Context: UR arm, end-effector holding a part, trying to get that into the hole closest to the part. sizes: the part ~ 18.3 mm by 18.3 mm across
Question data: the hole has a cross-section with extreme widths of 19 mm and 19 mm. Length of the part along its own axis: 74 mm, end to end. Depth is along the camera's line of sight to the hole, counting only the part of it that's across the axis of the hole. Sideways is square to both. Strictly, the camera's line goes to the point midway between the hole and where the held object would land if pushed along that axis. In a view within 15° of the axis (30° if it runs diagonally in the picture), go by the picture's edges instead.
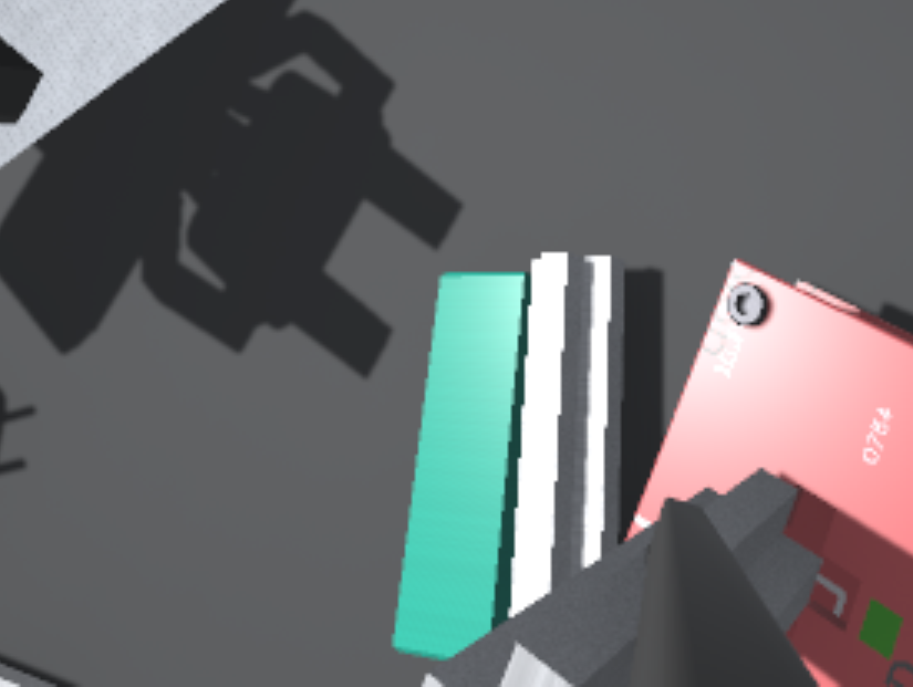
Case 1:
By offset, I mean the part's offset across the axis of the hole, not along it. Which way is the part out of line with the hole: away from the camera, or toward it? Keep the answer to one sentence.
It is out of line away from the camera.
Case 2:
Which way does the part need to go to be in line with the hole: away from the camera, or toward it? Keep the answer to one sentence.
It needs to go toward the camera.
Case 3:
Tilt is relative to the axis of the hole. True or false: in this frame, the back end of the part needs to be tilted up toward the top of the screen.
True
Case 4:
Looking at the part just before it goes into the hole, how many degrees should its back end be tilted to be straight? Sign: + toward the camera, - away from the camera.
-5°
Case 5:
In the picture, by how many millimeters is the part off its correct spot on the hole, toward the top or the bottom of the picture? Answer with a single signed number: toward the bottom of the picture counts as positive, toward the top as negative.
-3 mm
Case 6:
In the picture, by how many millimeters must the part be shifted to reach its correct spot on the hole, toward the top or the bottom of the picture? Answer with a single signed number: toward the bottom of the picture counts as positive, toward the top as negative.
+3 mm
